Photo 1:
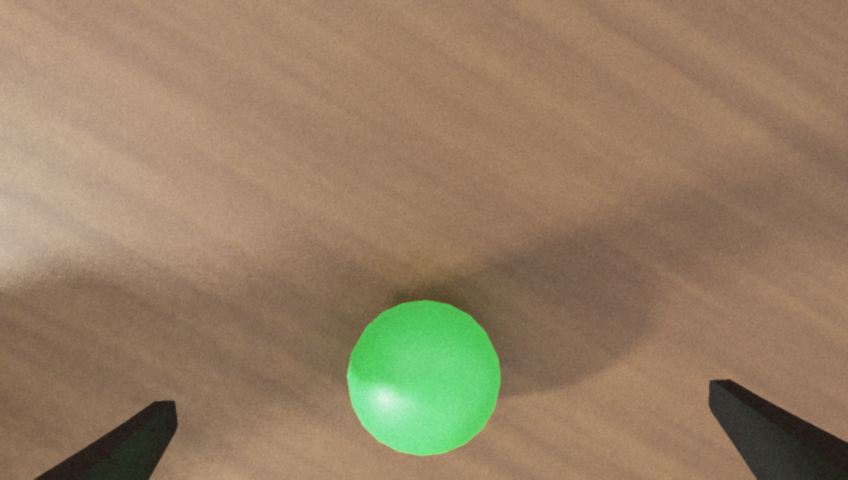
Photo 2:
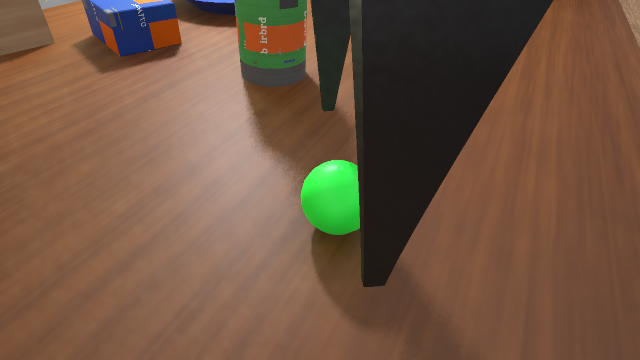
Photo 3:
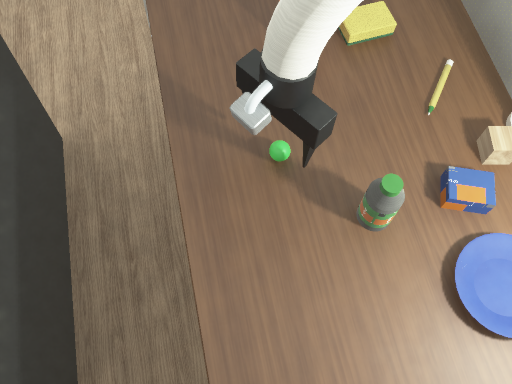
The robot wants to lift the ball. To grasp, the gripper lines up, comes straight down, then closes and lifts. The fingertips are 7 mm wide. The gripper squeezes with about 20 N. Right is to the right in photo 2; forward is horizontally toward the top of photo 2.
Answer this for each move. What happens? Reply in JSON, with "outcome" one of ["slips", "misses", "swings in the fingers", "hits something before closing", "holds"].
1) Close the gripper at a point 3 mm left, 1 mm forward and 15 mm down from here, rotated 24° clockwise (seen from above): {"outcome": "holds"}
